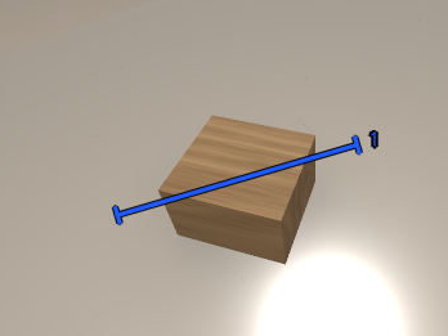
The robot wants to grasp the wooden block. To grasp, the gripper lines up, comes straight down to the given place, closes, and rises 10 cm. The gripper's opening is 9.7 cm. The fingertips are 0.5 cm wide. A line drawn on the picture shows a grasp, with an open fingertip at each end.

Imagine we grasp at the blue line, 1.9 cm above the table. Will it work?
Yes
